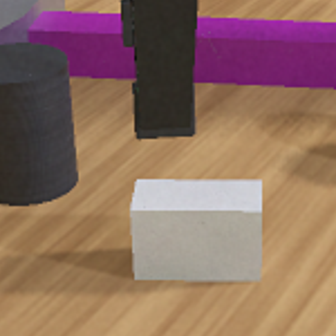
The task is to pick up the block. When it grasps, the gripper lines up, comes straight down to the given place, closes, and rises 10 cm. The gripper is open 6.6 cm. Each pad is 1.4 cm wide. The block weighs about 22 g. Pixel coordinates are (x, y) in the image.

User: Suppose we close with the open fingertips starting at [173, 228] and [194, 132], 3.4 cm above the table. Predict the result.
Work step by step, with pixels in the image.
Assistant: Way in: clear.
Between the pads: nothing. They close 0.7 cm short of it.
Answer: The fingers miss it, and close on air.
